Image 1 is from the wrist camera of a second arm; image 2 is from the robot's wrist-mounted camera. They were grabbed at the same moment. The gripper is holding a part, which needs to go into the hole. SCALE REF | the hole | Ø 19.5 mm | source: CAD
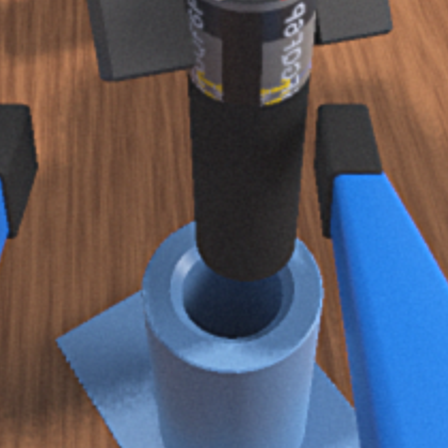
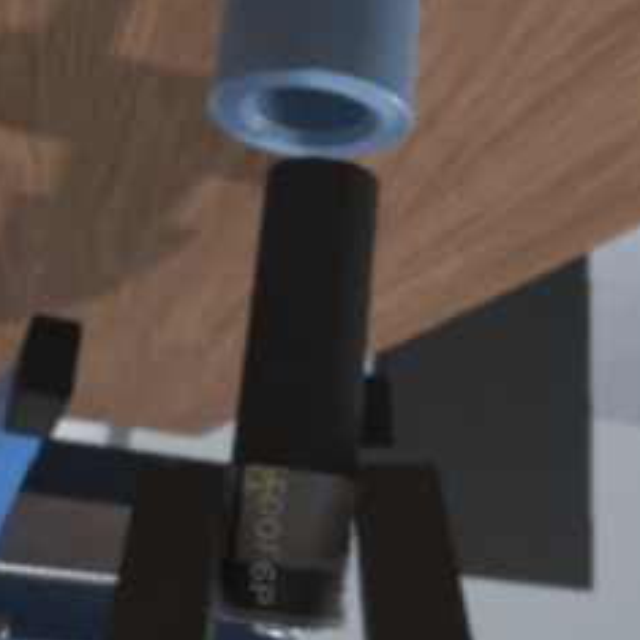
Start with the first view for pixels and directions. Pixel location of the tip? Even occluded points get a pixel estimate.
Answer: [245, 239]

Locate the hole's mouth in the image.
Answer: [232, 286]

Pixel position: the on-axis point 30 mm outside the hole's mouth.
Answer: [232, 189]

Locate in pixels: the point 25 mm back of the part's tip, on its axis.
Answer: [247, 151]

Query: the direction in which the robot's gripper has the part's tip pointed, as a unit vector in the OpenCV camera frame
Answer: [0.00, 0.69, 0.72]

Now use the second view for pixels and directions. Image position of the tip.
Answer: [323, 176]

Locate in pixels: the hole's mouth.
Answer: [308, 118]

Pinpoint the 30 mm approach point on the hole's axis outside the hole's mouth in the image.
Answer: [289, 293]

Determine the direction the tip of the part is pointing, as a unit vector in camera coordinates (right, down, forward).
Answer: [0.11, -0.92, 0.37]

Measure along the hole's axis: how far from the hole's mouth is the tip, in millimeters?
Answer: 10.9 mm

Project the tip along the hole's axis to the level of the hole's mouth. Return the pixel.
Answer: [329, 115]

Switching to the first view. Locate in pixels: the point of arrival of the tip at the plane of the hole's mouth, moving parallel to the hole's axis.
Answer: [245, 271]

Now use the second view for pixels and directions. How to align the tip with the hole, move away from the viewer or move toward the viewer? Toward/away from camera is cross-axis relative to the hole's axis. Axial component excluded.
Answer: Away

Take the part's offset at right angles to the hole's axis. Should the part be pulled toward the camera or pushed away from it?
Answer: pushed
